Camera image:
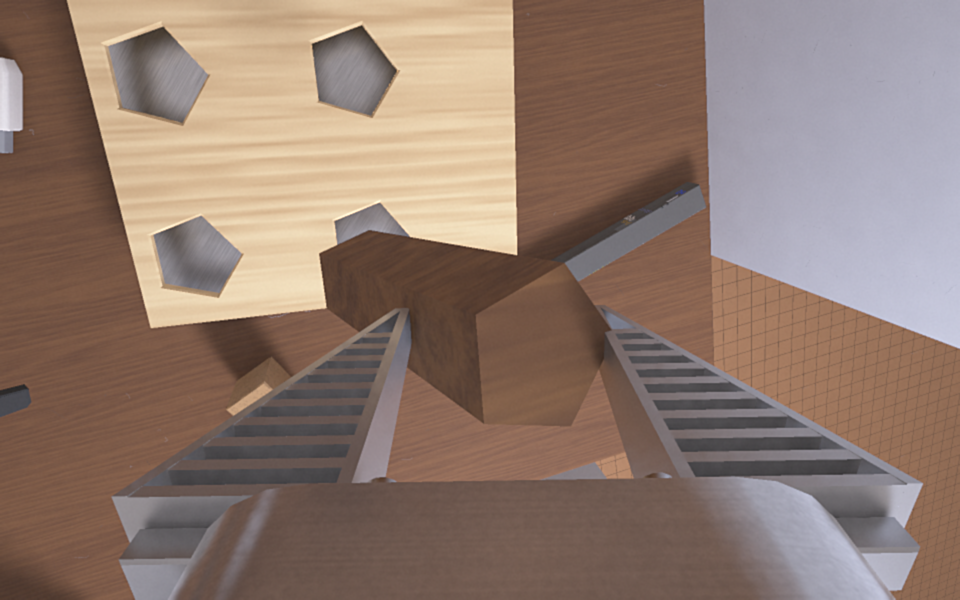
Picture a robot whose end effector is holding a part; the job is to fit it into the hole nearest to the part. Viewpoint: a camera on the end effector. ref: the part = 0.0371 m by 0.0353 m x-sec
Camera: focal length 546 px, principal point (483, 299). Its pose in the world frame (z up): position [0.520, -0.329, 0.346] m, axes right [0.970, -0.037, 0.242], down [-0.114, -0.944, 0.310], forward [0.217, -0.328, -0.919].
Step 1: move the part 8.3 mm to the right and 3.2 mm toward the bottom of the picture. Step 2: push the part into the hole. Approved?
No. Swing the part's back end 15° to the left and 7° toward the bottom of the picture, pivoting on its tip. Then make that move, and slide it straight in.
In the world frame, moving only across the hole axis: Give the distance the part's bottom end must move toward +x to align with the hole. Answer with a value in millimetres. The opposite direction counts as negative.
8.2
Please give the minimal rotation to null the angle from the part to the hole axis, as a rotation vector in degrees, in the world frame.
[6, -15, 0]
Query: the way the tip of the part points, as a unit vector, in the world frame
[-0.27, -0.11, -0.96]
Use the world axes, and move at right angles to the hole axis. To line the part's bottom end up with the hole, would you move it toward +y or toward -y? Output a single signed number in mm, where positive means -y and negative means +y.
3.6
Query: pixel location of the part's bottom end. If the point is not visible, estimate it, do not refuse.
(360, 275)
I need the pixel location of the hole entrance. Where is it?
(371, 242)
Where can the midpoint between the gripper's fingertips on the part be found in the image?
(500, 321)
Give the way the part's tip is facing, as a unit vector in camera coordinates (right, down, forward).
[-0.49, -0.16, 0.86]
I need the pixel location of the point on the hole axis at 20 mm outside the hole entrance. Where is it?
(373, 250)
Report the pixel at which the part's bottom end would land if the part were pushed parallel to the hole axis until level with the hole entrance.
(355, 237)
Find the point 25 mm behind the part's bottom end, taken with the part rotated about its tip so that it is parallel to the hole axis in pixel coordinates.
(362, 293)
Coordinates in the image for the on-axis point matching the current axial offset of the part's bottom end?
(380, 281)
